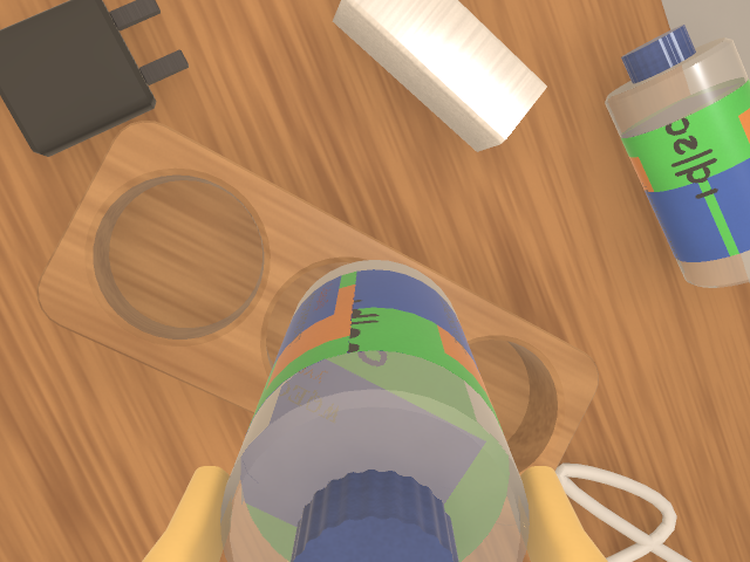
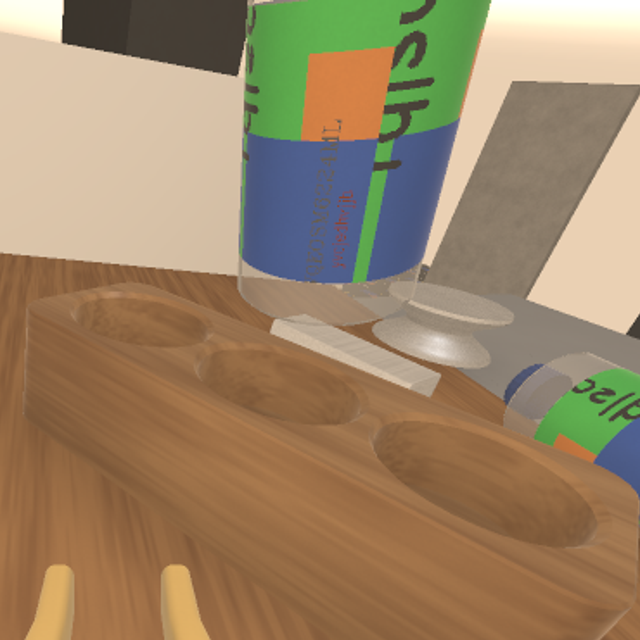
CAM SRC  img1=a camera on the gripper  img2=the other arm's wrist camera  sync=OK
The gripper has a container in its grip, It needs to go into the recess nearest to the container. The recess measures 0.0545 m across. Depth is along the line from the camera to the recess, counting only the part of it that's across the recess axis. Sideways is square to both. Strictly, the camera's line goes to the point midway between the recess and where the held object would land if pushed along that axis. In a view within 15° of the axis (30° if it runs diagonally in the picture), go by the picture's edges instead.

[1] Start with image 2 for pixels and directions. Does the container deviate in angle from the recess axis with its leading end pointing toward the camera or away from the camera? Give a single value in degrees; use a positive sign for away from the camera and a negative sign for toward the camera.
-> +12
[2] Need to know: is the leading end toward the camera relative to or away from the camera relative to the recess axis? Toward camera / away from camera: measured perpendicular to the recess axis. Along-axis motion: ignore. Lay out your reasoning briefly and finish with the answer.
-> Image 2: leading end at (321, 289), recess at (279, 378)
Image 1: leading end at (374, 340), recess at (345, 340)
Let g be the gap along the axis, d the offset away from image 2's camera, and s the offset to the right in image 2
s ≈ 3.7 mm
In image 2 it looks 30.2 mm out along the axis: 0.92 g + 0.4 d = 30.2
In image 1 it looks 5.9 mm out along the axis: 0.23 g - 0.66 d + 0.71 s = 5.9
Solving: g = 30.4 mm, d = 5.6 mm
=> Away
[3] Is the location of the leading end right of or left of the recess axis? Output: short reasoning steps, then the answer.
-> Leading end at (321, 289), recess at (279, 378)
Gap along the axis ≈ 30.4 mm
Pushed straight in, it lands at (291, 374)
Its miss has a component of 11.2 px right
Scale that way ≈ 3.05 px/mm
Offset = 11.2 / 3.05 = 3.7 mm
=> Right
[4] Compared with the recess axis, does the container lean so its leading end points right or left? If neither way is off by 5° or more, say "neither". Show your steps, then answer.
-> Leading end at (321, 289)
50 mm back along its center line: (347, 107)
If it were straight, that would be at (383, 105)
The difference has a component of 34.1 px left
At about 4.06 px/mm, that's 34.1 / 4.06 = 8.4 mm
Its back end leans asin(8.4 / 50) = 10° that way, so its leading end points right
=> Right
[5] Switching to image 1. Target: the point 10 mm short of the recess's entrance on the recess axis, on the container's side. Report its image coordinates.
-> (350, 345)
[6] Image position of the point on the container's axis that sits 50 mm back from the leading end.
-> (374, 419)
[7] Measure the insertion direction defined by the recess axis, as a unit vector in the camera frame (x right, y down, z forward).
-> [-0.20, -0.08, 0.98]
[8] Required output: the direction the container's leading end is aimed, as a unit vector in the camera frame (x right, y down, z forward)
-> [0.00, -0.26, 0.96]
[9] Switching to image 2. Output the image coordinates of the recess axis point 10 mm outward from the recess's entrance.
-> (287, 351)
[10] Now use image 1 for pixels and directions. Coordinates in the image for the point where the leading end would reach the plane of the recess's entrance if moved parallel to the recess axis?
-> (357, 325)
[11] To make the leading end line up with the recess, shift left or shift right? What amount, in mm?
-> Left, 4.4 mm
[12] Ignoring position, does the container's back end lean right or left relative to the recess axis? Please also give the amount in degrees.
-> Left, 11°
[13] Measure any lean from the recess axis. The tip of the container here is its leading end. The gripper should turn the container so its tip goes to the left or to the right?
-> So the tip goes to the left.
